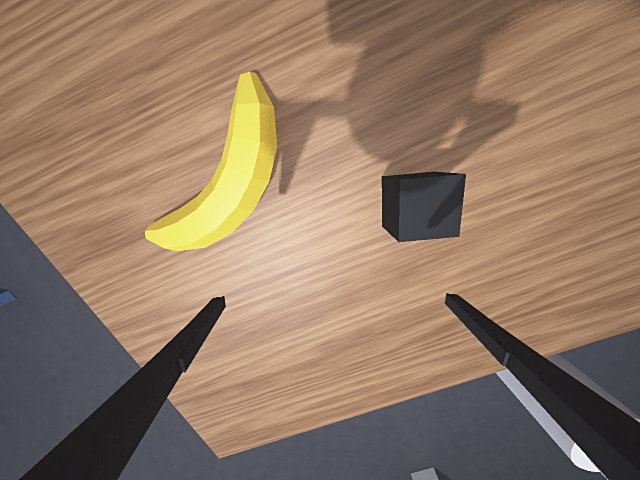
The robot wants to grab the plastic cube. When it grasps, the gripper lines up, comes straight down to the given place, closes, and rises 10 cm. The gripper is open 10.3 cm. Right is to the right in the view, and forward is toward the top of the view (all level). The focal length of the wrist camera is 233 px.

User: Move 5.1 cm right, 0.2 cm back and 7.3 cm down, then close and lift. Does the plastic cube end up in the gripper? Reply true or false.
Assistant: false

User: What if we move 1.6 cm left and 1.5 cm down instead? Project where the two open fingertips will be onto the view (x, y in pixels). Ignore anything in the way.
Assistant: (205, 284) and (400, 282)

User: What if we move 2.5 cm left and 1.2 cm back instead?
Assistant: (176, 324) and (391, 321)

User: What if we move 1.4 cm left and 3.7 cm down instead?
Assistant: (224, 267) and (391, 265)

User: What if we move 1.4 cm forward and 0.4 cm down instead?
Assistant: (224, 271) and (445, 268)

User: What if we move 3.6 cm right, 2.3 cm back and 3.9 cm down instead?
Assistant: (306, 297) and (461, 295)

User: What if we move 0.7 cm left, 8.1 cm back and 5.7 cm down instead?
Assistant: (254, 348) and (381, 345)

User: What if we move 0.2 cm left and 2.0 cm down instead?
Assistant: (234, 280) and (421, 278)
